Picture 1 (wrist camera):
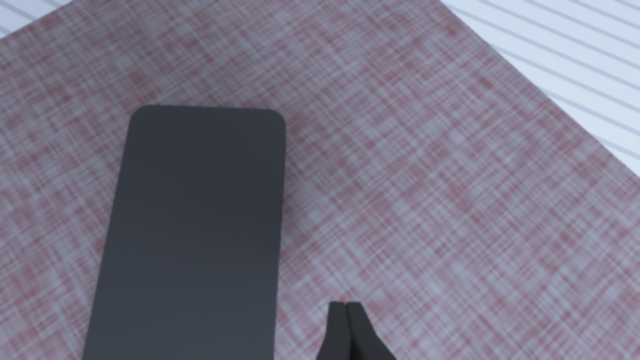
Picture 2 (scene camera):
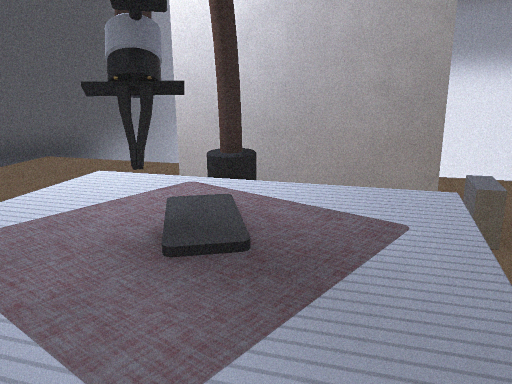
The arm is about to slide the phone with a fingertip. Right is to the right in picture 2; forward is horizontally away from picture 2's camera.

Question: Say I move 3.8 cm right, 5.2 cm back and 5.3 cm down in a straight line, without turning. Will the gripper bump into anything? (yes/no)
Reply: yes
